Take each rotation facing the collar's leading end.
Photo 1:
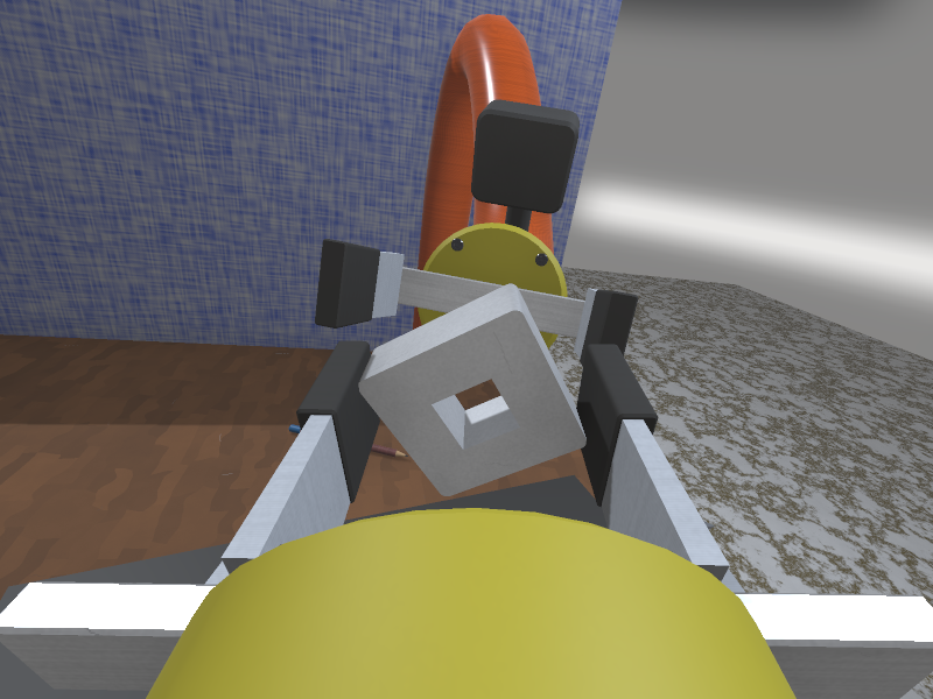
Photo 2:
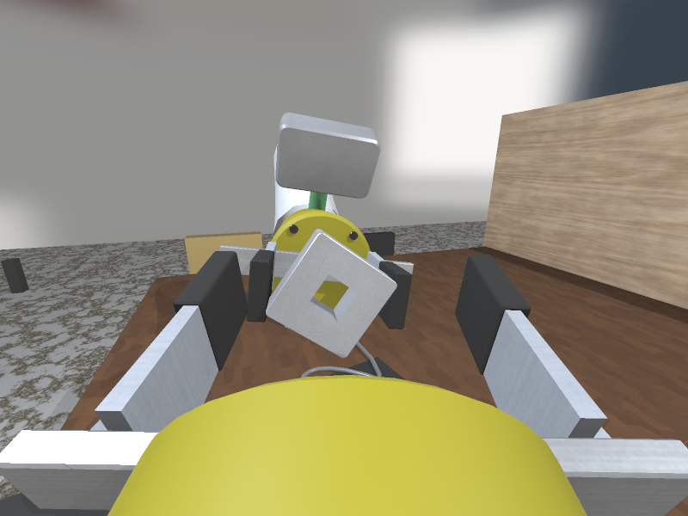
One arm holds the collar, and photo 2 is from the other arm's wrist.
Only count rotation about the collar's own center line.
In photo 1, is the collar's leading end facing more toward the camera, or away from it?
away
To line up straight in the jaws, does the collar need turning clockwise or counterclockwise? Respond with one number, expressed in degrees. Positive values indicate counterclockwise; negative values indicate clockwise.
28
